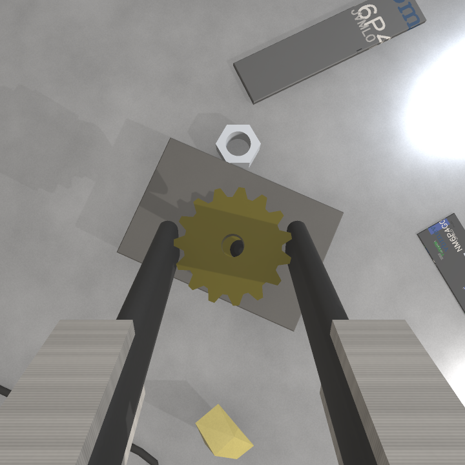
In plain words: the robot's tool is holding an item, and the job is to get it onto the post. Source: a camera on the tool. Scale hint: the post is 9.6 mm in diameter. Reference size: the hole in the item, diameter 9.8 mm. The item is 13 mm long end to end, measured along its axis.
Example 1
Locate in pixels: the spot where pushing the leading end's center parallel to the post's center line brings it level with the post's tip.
[233, 247]
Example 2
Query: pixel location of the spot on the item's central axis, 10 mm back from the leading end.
[232, 245]
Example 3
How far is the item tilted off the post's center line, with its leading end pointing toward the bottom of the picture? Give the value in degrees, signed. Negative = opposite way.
0
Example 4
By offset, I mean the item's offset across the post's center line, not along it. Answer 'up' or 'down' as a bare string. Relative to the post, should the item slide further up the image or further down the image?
down
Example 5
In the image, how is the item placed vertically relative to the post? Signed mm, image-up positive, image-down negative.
+1.0 mm
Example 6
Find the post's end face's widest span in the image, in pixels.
11
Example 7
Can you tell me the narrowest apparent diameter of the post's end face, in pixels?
11
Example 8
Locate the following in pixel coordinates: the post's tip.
[239, 249]
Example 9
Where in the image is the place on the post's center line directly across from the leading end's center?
[240, 248]
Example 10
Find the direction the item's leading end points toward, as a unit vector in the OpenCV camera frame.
[0.01, 0.08, 1.00]
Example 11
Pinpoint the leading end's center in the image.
[233, 246]
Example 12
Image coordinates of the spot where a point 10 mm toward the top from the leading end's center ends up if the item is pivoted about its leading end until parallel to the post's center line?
[232, 245]
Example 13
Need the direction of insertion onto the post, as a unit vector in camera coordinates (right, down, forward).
[0.00, 0.08, 1.00]
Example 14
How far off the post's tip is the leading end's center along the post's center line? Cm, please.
Can't tell exactly when looking along the axis: about 0.40 to 2.10 cm. A look from the side would settle it.
